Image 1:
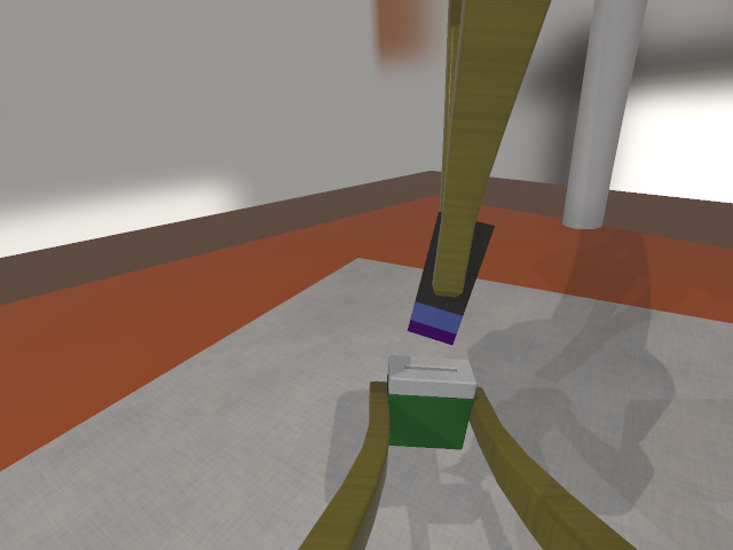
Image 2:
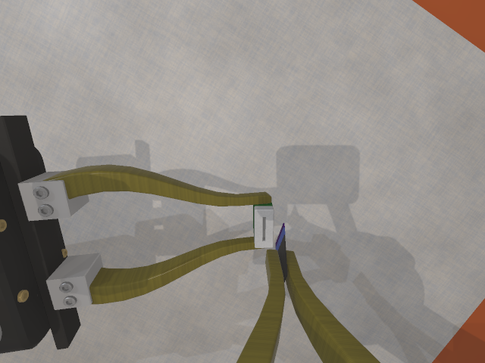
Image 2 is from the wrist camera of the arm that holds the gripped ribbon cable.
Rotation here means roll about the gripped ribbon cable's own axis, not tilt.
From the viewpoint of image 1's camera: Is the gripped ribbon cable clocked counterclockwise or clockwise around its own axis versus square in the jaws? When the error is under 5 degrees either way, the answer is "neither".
Clockwise

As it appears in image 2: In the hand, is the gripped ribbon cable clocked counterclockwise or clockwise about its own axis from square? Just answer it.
Clockwise

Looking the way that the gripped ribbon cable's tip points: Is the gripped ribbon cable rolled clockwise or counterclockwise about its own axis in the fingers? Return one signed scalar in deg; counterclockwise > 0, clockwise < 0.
-10.5

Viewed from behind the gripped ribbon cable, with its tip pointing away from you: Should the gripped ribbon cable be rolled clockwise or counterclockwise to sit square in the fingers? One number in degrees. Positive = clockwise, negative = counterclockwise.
-10.5
